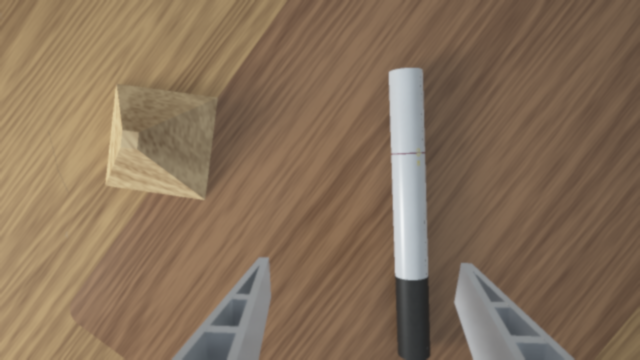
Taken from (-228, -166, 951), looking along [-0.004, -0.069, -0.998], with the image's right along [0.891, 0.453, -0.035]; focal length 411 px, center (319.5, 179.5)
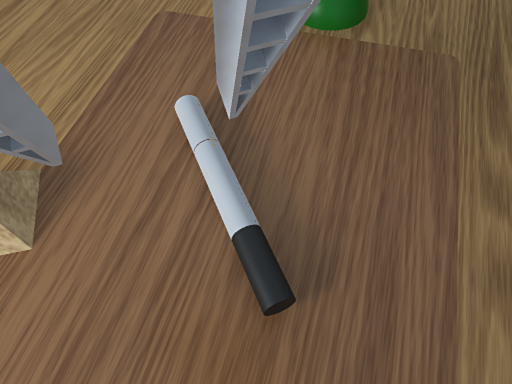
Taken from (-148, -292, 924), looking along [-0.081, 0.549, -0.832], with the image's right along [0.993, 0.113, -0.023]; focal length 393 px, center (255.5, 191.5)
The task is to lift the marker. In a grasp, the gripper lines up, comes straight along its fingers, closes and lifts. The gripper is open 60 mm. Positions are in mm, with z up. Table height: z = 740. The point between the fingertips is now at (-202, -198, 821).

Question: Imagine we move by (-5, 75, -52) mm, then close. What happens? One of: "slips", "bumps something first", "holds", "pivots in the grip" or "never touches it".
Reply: never touches it
